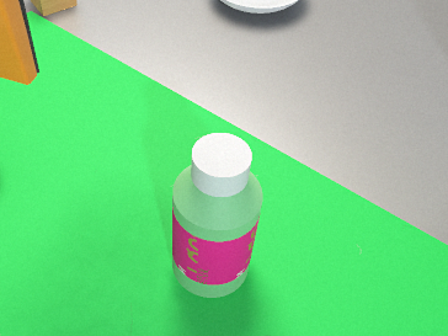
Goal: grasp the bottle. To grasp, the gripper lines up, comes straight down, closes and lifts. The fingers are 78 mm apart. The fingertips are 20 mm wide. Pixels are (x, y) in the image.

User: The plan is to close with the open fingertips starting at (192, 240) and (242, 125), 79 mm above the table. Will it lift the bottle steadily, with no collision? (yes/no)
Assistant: yes
